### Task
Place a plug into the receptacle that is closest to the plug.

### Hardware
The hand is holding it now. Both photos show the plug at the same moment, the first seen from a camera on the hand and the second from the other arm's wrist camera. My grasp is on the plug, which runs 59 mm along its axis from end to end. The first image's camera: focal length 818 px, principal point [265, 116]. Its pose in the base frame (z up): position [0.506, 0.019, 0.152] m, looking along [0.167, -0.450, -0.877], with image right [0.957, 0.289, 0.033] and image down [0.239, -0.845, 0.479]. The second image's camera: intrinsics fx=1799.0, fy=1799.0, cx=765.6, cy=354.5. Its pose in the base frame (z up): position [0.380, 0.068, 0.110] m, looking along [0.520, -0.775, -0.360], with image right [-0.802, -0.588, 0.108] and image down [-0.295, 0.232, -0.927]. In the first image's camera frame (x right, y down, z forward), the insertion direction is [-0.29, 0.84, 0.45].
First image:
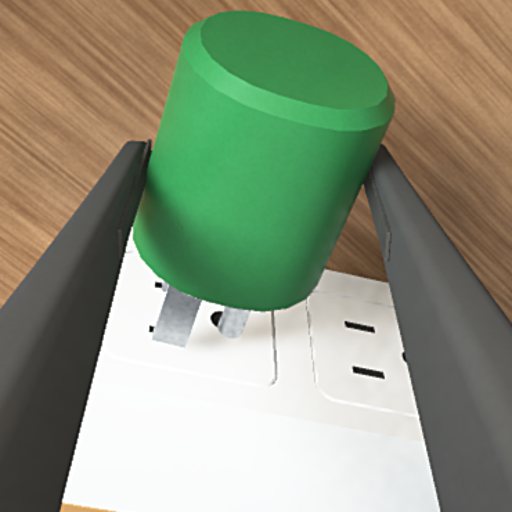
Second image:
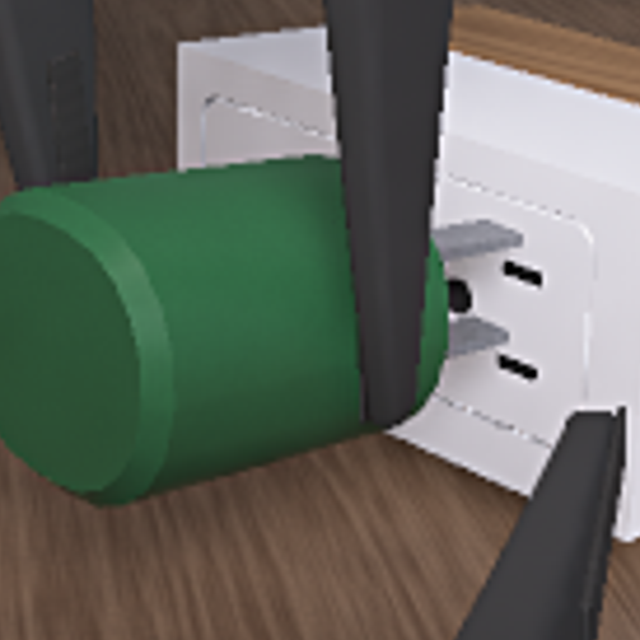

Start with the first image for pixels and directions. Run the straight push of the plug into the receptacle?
Not yet. Tilt the plug's tail end 3° further from the camera, pivoting on its leading end. Twist it 3° anticlockwise, as seen from its tail end. Shift the plug 1.5 mm to the left and 6.1 mm further from the camera. Then push it straight in.
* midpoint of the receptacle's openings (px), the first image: [193, 314]
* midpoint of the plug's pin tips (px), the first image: [199, 323]
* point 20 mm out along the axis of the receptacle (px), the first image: [220, 235]
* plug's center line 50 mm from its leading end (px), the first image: [278, 104]
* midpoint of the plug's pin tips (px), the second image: [470, 267]
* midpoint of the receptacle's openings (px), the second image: [490, 309]
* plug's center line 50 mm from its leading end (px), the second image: [124, 337]
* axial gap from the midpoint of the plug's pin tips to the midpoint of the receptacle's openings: 3.7 mm
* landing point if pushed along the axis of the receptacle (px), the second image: [491, 262]
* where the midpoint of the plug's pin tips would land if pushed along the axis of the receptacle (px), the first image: [194, 337]
